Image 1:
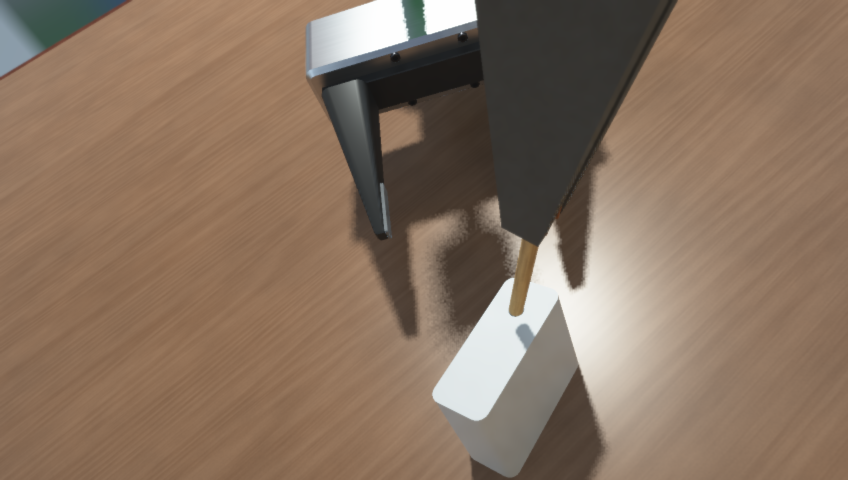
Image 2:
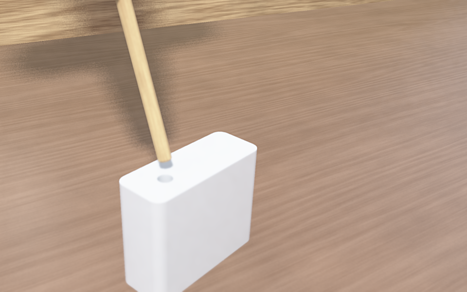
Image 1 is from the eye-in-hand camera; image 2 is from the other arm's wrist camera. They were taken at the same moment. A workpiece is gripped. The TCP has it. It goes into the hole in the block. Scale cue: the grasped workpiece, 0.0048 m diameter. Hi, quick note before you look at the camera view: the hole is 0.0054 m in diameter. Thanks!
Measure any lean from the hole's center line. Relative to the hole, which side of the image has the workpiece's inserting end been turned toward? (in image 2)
Right

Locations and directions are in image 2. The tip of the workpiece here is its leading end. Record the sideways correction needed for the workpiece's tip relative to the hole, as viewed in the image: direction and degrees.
Left, 13°

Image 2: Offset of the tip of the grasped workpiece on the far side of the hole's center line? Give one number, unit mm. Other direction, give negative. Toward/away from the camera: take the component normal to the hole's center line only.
4

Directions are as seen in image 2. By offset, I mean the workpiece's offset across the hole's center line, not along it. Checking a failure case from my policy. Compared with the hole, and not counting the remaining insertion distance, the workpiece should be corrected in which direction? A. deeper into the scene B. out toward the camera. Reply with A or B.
B

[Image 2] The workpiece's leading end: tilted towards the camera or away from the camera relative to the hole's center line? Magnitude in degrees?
17° towards

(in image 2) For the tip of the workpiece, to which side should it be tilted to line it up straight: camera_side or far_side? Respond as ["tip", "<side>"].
["tip", "far_side"]
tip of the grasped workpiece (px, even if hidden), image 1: [515, 310]
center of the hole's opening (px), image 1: [516, 310]
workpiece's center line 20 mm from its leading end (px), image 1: [521, 282]
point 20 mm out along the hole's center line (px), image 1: [501, 272]
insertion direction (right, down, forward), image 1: [0.33, 0.66, 0.68]
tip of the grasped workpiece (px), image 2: [165, 160]
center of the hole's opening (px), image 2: [165, 178]
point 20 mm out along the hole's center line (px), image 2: [164, 124]
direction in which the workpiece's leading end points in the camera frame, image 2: [0.22, 0.95, 0.23]
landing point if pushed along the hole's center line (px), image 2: [165, 172]
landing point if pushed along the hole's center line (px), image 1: [518, 318]

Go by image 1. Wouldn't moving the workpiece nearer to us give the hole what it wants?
No

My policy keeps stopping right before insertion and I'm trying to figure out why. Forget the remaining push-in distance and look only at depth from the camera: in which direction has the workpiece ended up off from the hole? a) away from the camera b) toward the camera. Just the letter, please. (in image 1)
b
